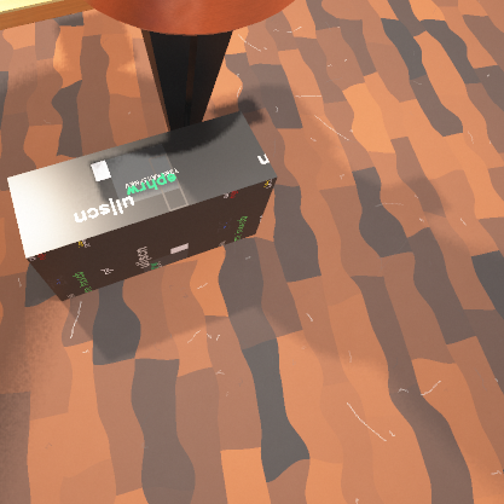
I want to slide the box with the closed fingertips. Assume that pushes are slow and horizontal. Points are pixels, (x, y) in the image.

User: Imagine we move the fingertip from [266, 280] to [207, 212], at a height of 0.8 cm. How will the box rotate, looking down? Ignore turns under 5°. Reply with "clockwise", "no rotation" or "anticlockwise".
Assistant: anticlockwise
